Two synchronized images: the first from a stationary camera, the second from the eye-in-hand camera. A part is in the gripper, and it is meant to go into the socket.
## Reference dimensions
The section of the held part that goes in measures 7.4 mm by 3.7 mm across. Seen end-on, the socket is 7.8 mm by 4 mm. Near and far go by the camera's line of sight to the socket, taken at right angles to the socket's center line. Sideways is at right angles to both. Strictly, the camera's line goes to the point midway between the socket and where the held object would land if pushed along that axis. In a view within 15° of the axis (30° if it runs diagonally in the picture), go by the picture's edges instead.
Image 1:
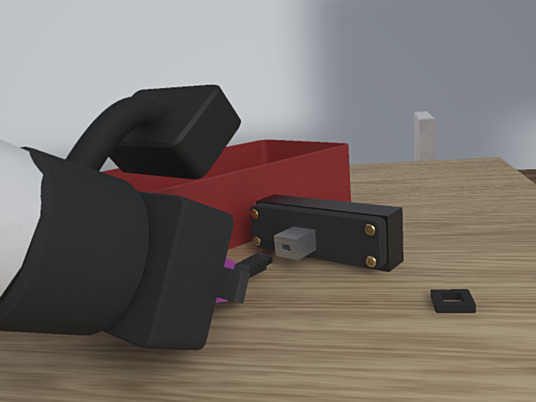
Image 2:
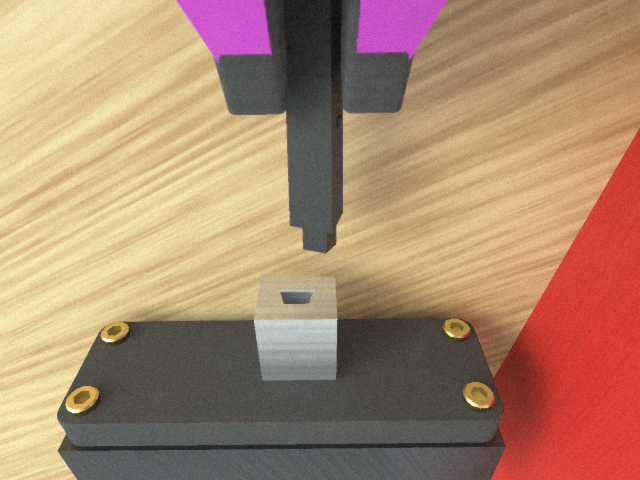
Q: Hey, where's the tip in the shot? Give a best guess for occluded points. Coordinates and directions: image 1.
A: [268, 257]
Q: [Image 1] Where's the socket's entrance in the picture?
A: [285, 247]
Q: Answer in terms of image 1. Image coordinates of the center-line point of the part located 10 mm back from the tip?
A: [258, 262]
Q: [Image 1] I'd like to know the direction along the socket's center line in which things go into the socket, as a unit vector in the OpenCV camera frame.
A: [0.63, -0.24, 0.74]
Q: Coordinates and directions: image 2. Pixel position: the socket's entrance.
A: [296, 297]
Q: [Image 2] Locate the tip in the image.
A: [317, 246]
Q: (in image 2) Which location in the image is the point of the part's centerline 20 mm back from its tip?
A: [315, 161]
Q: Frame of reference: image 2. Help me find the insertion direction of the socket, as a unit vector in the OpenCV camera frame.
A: [0.01, 0.81, 0.59]
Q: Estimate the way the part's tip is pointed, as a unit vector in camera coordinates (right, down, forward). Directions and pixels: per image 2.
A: [0.01, 0.81, 0.59]
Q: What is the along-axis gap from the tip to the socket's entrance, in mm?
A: 11.5
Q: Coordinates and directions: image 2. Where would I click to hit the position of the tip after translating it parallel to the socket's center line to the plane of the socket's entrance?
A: [318, 287]
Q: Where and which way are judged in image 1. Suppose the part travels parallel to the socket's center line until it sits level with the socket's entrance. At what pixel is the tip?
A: [280, 251]
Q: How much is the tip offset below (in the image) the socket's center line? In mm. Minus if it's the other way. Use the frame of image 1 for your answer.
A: 0.5
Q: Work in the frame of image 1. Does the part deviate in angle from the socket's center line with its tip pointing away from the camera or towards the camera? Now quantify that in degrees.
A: 0.0°
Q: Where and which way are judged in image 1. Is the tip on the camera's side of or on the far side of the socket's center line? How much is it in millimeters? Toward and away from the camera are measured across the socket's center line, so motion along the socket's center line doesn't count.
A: 5.7 mm to the far side
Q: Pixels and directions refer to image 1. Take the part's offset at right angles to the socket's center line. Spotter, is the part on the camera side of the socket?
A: No
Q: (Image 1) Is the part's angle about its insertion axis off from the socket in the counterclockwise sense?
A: No.
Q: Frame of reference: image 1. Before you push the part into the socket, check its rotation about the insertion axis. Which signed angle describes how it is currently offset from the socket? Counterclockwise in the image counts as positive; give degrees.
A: -18.3°
